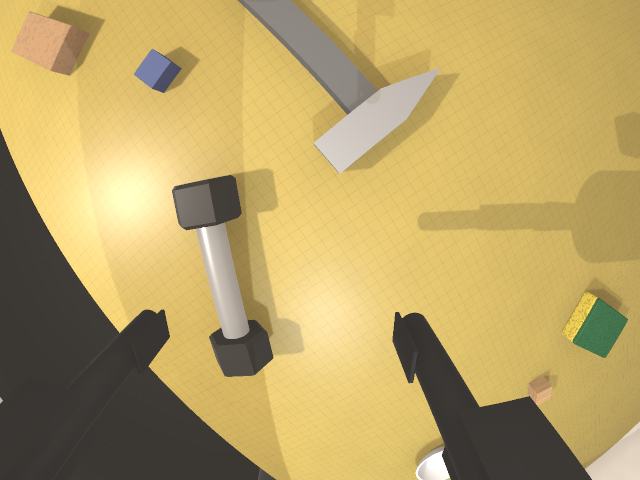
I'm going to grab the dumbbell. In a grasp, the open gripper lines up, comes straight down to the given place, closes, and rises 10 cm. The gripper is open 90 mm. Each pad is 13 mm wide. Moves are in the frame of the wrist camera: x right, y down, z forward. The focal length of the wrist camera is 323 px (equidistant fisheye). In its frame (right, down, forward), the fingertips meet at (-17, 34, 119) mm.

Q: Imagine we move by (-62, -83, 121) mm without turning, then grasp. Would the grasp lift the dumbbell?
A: No.
